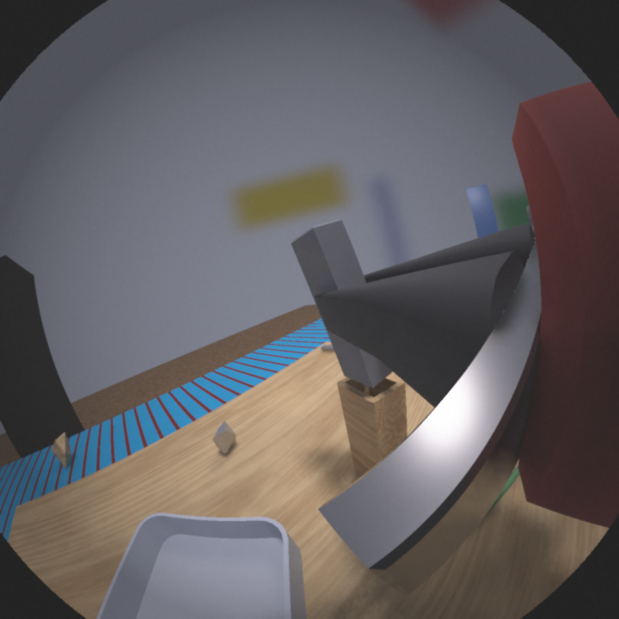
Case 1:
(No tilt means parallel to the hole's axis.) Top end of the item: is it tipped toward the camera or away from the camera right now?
toward

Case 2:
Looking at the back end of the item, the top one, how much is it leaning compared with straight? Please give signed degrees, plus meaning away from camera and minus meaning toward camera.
-3°

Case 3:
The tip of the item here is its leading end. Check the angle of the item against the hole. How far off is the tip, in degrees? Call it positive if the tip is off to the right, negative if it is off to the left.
+8°
